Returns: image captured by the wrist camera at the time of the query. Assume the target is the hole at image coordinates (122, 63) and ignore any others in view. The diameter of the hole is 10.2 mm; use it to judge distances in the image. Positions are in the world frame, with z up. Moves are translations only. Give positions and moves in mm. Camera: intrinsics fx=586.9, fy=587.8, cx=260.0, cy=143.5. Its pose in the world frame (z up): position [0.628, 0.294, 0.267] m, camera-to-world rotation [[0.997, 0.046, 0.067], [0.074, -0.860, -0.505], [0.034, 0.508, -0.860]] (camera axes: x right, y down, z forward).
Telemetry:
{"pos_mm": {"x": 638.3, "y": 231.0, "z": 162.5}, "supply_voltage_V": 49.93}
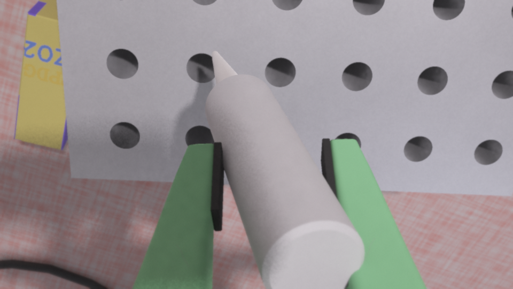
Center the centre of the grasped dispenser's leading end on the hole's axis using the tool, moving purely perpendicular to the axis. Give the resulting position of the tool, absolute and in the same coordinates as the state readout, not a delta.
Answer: {"x": 608.5, "y": 221.9, "z": 163.2}
